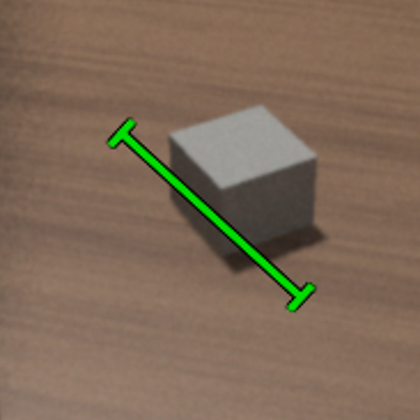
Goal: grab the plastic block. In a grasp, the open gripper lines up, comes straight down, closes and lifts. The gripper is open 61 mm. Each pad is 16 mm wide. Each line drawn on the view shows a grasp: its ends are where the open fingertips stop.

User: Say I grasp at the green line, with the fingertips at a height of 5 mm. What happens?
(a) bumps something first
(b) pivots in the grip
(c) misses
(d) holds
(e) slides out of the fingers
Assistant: d
